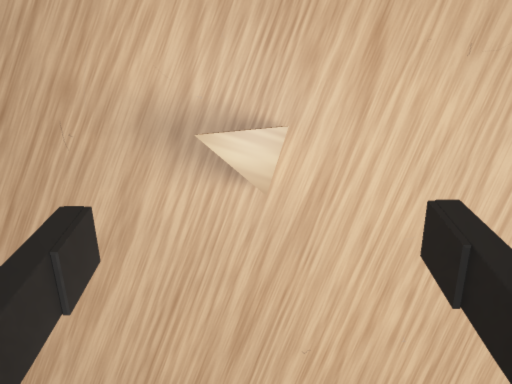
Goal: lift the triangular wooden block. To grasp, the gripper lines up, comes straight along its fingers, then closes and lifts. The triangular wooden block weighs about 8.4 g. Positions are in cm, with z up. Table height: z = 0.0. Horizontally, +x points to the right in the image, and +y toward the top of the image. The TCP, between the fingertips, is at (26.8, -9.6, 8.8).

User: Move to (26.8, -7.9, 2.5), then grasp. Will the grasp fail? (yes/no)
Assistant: yes
